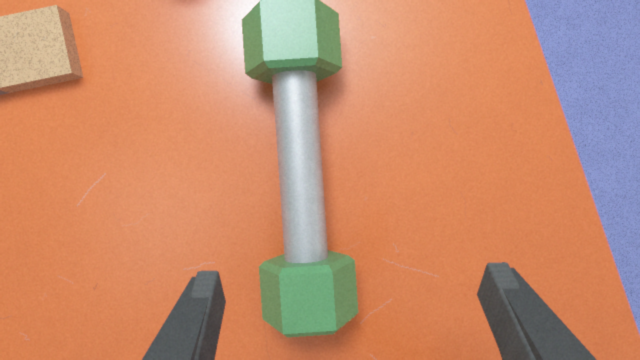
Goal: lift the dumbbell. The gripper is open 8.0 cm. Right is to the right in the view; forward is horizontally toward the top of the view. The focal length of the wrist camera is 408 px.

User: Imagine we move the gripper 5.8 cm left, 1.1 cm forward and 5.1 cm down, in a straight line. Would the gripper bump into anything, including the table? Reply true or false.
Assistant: false

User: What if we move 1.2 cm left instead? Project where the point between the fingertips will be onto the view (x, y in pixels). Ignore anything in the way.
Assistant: [312, 282]

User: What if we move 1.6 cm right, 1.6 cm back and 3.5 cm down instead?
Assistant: [384, 297]
